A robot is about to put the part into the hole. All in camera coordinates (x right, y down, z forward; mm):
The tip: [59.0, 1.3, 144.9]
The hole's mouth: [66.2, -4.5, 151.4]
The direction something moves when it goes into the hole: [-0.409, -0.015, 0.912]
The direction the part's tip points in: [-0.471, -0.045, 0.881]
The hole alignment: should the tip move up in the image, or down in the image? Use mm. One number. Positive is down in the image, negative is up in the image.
-5.7

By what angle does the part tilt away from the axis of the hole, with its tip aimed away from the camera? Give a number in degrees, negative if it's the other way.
-4

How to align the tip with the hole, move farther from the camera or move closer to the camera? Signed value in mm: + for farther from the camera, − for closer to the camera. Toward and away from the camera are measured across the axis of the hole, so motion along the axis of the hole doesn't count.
9.2

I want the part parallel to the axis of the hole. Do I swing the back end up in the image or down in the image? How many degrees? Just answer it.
up, 2°
